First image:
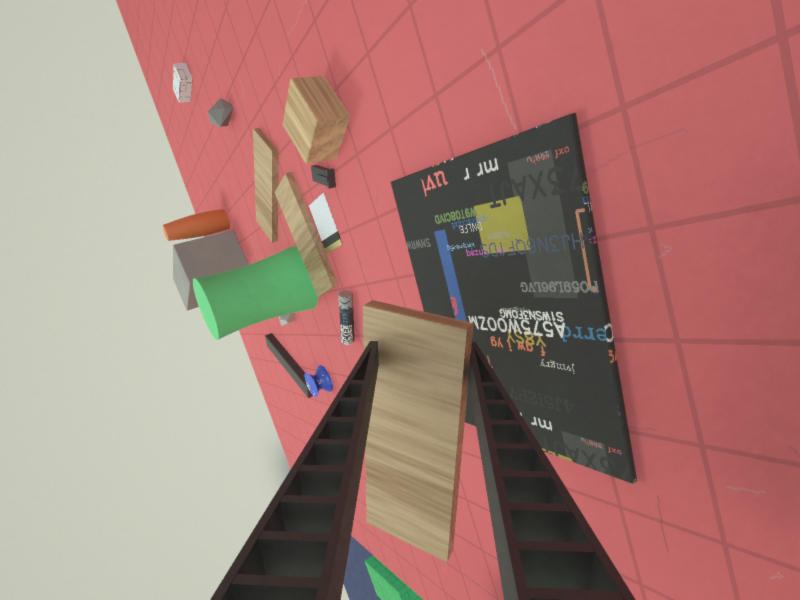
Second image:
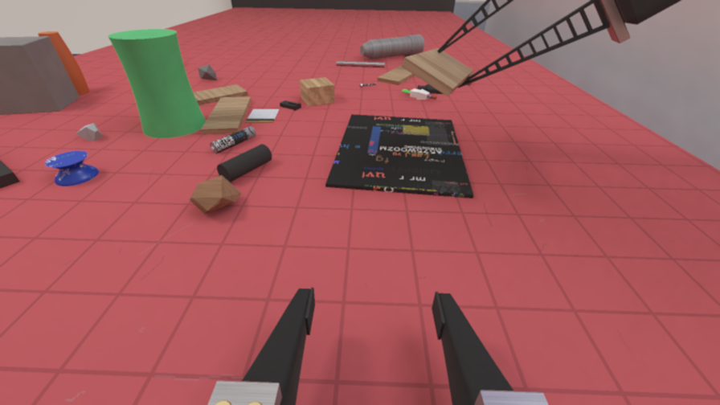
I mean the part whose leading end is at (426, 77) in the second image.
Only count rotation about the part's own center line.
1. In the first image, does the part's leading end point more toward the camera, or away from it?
away
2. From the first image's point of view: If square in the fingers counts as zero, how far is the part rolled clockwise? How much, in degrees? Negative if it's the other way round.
26.1
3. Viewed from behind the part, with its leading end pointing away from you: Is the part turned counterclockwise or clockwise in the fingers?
clockwise
